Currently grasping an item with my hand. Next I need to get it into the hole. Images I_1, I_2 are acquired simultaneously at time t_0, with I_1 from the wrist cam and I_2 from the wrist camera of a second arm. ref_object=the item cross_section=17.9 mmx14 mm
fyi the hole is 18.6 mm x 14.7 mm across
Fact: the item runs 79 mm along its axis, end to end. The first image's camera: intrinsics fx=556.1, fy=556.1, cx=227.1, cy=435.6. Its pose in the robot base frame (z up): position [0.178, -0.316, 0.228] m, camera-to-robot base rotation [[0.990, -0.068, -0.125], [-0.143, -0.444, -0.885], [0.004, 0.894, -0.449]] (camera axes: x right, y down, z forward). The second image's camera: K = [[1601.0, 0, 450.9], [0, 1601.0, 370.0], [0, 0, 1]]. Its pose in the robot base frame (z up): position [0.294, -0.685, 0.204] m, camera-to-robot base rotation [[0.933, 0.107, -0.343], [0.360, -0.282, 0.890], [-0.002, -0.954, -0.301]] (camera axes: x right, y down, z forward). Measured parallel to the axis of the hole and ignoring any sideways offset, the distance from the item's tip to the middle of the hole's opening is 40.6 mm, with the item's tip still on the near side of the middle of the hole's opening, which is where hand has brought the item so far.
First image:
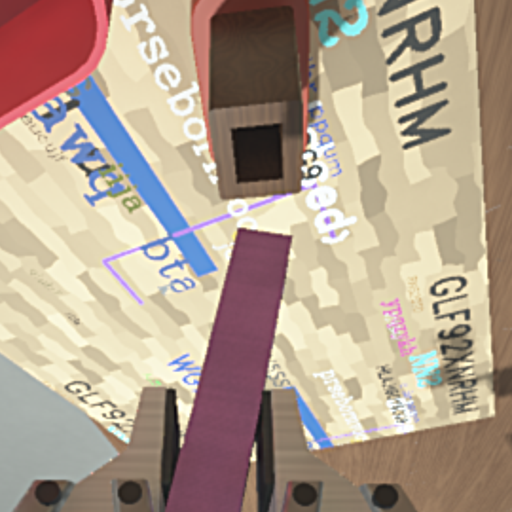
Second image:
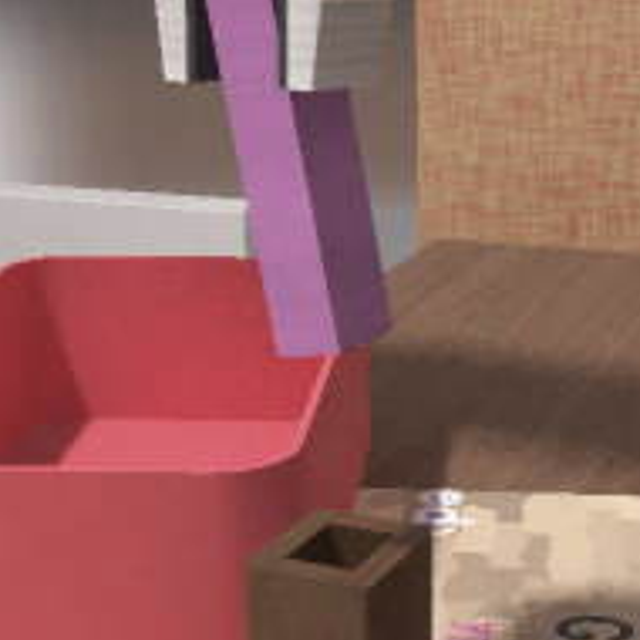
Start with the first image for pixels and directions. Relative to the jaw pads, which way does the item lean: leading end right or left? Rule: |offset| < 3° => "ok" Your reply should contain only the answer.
right

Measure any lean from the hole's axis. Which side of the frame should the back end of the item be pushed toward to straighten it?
Right

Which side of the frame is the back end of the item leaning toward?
Left
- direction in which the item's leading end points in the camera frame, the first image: [0.19, -0.88, 0.44]
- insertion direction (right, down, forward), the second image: [0.00, 0.95, 0.30]
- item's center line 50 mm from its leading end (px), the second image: (284, 75)
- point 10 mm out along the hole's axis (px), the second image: (339, 497)
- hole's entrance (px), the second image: (340, 545)
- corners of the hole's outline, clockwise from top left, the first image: (230, 128), (282, 122), (283, 179), (236, 183)
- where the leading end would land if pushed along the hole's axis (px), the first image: (258, 154)
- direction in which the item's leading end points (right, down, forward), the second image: [0.17, 0.96, 0.21]
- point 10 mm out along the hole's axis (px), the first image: (259, 177)
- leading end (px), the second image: (336, 344)
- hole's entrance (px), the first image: (258, 154)
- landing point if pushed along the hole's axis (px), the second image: (341, 545)
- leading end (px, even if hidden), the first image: (262, 255)
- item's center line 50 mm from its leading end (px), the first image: (226, 418)
